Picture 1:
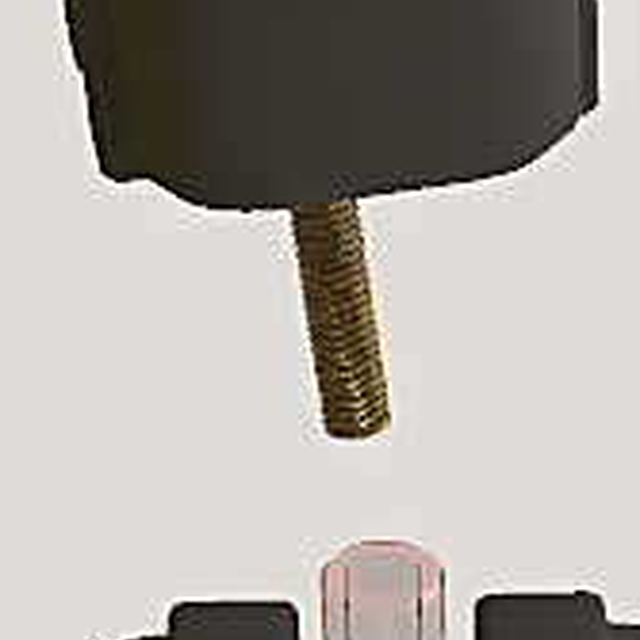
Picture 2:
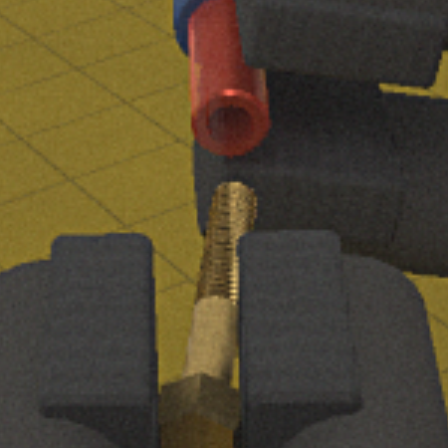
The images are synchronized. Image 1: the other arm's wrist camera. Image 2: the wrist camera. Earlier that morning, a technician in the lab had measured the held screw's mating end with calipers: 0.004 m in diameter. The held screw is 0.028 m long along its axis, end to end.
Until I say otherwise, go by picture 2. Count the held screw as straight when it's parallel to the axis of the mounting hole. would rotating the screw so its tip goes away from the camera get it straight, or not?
yes
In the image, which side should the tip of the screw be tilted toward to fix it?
Left
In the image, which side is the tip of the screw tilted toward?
Right
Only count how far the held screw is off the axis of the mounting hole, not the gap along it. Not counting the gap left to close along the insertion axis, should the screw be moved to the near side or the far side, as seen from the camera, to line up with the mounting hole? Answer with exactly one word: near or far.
near
